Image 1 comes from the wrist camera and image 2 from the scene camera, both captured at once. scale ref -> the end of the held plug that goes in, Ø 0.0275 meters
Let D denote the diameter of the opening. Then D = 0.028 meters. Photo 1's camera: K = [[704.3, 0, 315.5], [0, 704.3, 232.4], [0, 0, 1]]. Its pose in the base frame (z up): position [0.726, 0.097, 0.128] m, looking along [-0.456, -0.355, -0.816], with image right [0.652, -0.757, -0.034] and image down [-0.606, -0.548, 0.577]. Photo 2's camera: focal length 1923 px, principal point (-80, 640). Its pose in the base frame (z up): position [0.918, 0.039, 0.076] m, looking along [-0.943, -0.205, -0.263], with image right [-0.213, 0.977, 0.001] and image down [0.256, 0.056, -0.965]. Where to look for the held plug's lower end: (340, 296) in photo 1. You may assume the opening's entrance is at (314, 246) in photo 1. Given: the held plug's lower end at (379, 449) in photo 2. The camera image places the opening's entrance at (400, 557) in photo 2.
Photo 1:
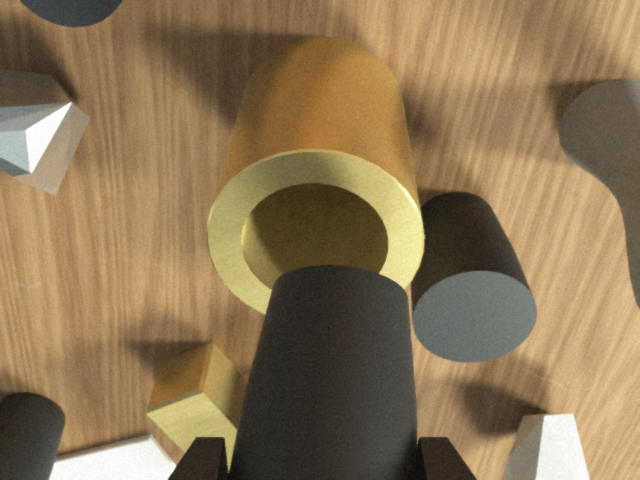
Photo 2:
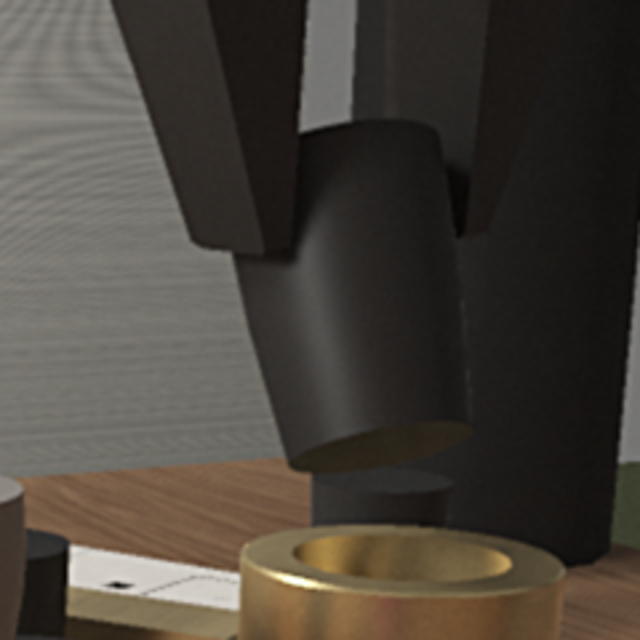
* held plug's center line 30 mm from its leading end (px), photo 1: (323, 476)
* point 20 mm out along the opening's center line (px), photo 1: (310, 317)
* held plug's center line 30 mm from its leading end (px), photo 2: (339, 227)
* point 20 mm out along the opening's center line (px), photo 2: (410, 405)
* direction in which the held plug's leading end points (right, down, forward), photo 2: [0.14, 0.98, -0.15]
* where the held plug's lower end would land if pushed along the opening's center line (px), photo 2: (372, 561)
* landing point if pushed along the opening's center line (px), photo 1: (340, 245)

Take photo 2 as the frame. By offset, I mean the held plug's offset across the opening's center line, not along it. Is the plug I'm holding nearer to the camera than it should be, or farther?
It's nearer than it should be.

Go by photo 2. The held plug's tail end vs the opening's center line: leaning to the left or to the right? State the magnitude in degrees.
left, 14°

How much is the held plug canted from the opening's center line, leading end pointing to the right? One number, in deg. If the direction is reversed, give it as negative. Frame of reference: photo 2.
14

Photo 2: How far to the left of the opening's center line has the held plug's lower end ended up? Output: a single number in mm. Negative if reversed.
3.5

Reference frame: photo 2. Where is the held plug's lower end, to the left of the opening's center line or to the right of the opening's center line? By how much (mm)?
left, 3.5 mm

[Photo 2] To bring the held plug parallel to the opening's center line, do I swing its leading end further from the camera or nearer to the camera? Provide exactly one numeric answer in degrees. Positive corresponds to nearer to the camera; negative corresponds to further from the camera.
-22
